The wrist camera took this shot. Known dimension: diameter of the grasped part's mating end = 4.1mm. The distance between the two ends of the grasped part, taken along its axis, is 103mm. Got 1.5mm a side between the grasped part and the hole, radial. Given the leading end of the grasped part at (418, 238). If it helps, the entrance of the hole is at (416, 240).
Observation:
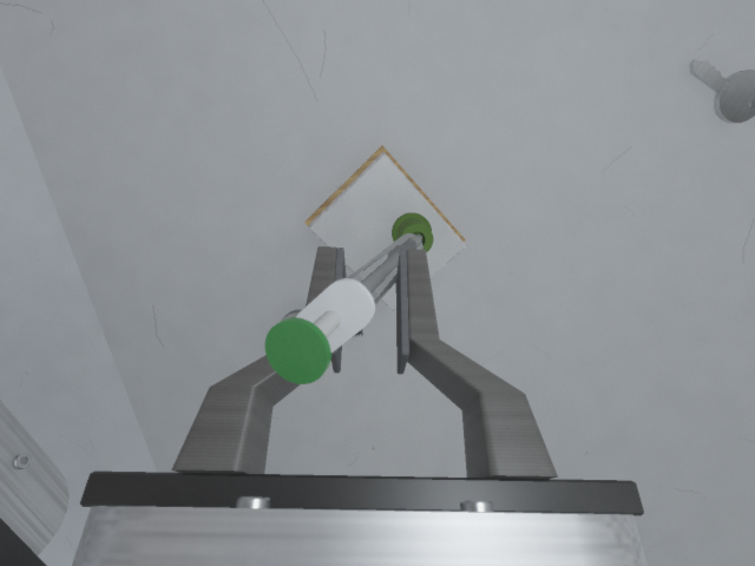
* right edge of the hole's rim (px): (425, 240)
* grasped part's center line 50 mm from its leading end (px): (384, 270)
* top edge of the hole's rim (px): (417, 231)
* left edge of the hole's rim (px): (408, 240)
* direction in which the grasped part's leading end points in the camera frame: [0.29, -0.28, 0.91]
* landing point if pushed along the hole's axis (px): (416, 235)
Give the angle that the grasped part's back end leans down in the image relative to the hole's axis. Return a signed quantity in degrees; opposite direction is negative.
-1
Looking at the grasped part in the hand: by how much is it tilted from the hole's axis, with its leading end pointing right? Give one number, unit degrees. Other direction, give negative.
20
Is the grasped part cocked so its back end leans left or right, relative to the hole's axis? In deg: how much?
left, 20°
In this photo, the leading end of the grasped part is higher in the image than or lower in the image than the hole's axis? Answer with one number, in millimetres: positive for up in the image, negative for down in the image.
1.9
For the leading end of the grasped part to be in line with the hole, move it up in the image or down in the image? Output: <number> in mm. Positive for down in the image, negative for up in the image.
1.9
